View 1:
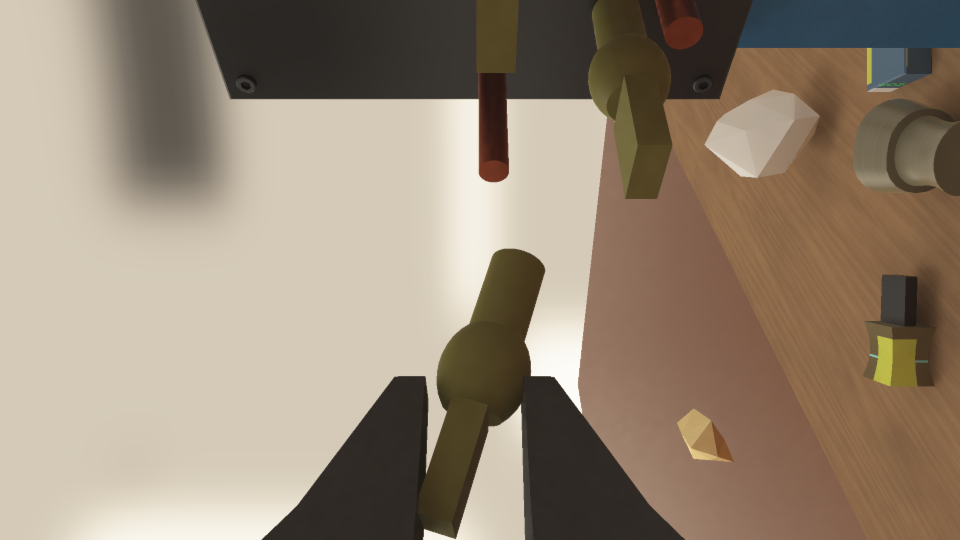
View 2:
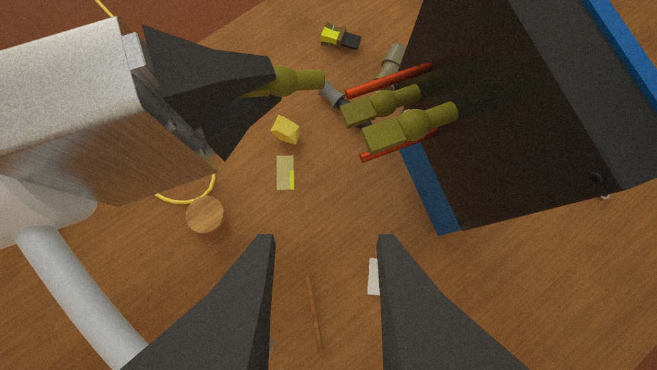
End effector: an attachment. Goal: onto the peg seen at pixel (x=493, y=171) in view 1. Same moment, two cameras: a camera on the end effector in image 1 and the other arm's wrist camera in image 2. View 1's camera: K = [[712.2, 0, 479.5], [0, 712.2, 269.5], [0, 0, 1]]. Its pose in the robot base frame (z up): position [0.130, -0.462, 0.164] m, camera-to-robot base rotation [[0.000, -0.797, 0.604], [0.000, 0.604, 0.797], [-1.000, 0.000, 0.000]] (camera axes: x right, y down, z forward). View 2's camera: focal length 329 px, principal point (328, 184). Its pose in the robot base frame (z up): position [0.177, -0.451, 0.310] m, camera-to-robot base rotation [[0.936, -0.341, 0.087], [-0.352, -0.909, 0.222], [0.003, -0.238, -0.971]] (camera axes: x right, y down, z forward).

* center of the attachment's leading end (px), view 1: (518, 263)
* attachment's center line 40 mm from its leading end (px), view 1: (449, 483)
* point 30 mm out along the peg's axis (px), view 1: (496, 323)
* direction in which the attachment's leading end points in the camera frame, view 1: [0.29, -0.83, 0.48]
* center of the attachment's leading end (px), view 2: (321, 79)
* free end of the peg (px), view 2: (346, 94)
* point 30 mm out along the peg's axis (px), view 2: (289, 114)
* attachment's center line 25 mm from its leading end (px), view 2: (274, 81)
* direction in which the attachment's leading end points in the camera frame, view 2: [0.93, -0.15, 0.33]
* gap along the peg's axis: 7.6 mm
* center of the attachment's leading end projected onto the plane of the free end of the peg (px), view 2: (335, 74)
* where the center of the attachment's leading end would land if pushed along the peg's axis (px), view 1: (517, 230)
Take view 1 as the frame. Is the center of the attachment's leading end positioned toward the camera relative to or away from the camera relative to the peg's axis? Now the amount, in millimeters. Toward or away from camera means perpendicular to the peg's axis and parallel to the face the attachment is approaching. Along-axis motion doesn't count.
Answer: away, 15.2 mm
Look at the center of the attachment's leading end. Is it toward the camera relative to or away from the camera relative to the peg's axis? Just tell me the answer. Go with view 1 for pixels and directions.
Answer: away
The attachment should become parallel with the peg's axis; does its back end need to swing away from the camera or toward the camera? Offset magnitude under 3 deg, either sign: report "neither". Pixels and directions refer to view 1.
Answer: toward
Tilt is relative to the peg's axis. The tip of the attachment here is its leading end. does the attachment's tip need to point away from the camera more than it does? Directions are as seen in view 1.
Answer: yes
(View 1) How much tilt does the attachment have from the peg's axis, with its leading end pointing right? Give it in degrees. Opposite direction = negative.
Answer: +17
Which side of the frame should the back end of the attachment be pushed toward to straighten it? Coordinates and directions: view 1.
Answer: Right
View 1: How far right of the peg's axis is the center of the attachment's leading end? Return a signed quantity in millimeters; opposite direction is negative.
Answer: +3.8
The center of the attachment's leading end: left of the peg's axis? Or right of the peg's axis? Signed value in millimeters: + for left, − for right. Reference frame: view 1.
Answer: -3.8
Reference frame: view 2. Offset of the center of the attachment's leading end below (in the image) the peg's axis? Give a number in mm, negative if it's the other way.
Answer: -11.1
